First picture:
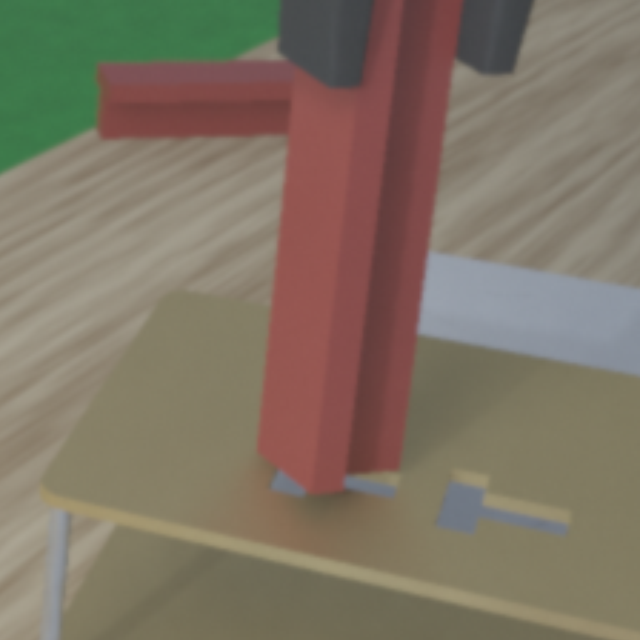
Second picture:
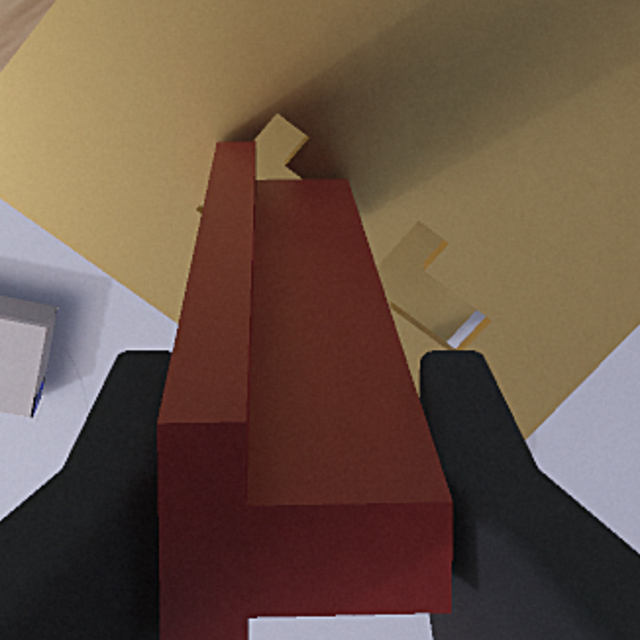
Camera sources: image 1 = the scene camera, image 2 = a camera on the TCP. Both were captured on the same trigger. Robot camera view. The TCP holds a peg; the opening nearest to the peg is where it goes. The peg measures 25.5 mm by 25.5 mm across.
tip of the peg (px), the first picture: (335, 467)
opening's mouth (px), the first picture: (337, 473)
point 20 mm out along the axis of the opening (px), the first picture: (351, 394)
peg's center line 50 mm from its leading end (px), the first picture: (361, 247)
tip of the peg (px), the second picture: (282, 205)
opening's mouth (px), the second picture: (287, 200)
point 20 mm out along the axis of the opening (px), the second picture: (285, 246)
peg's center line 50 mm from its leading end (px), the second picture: (288, 295)
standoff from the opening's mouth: 1.9 mm
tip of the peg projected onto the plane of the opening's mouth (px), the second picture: (282, 201)
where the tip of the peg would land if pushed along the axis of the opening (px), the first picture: (334, 474)
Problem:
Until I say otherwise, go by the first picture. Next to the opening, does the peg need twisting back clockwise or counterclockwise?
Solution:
clockwise
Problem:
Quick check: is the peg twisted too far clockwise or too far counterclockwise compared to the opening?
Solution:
counterclockwise
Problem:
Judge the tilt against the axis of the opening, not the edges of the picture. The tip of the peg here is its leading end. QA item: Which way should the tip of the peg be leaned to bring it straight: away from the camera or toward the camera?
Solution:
The tip should be leaned 8° away from the camera.
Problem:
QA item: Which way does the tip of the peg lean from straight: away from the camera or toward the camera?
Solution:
The tip leans 8° toward the camera.
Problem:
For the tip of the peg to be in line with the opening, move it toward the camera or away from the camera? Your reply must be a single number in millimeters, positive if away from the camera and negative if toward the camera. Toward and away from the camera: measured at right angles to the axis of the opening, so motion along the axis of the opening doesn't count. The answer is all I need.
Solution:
0.7
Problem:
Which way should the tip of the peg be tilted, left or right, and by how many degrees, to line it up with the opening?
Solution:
Left, 3 degrees
